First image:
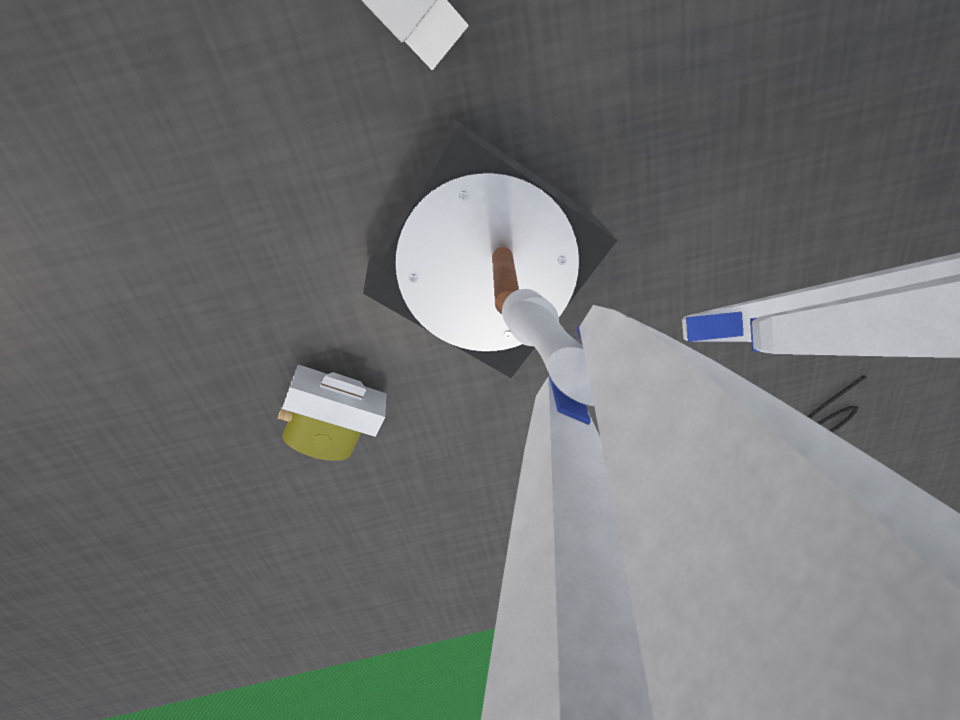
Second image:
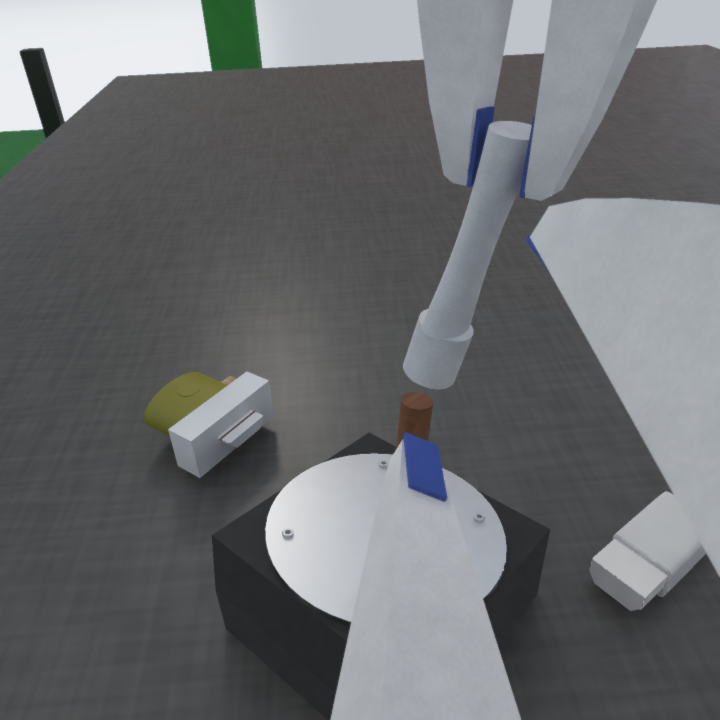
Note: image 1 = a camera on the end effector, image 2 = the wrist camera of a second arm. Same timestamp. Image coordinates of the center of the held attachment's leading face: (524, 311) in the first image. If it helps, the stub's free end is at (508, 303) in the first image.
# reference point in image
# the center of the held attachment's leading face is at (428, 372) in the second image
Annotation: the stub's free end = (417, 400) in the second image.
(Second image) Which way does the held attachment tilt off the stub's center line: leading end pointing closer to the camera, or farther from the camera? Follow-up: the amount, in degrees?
6° farther

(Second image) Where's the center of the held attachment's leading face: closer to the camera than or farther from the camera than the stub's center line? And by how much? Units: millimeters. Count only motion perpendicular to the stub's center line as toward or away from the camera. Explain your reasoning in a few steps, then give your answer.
The second image: leading end at (428, 372), stub at (417, 400)
The first image: leading end at (524, 311), stub at (508, 303)
Let g be the gap along the axis, d the offset away from the second image's camera, and s the offset to the right in the second image
s ≈ 2.4 mm
In the second image it looks 8.3 mm out along the axis: 0.85 g + 0.53 d = 8.3
In the first image it looks 5.1 mm across the axis (right is positive): -0.99 d + 0.15 s = 5.1
Solving: g = 12.8 mm, d = -4.8 mm
So: 4.8 mm closer

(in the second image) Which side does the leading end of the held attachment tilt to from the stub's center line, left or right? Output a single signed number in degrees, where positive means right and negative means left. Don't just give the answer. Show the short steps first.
Leading end at (428, 372)
50 mm back along its center line: (487, 212)
If it were straight, that would be at (450, 199)
The difference has a component of 37.8 px right
At about 4.11 px/mm, that's 37.8 / 4.11 = 9.2 mm
Its back end leans asin(9.2 / 50) = 11° that way, so its leading end points left
So: -11
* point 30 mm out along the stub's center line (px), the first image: (512, 338)
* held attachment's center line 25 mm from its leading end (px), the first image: (540, 328)
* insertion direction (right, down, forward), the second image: [-0.06, 0.88, 0.48]
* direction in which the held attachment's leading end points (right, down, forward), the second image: [-0.22, 0.79, 0.58]
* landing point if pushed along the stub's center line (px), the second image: (424, 410)
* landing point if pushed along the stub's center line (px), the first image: (521, 297)

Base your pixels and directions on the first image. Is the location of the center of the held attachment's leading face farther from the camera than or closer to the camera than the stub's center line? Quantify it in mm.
1.4 mm closer
